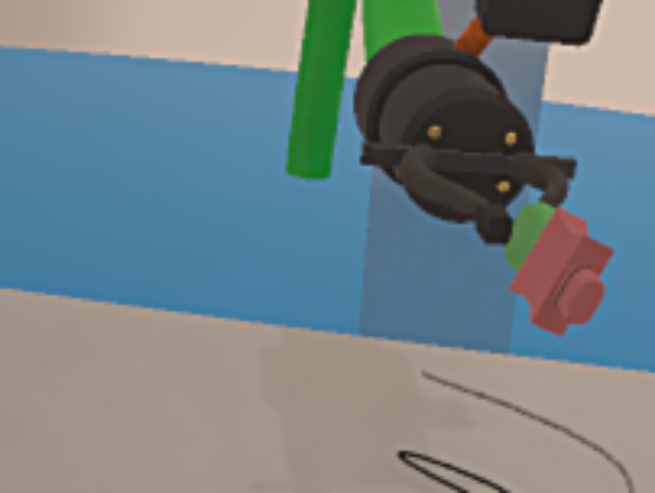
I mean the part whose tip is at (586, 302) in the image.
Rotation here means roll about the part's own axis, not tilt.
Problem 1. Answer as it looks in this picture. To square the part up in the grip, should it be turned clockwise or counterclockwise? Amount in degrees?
counterclockwise, 23°
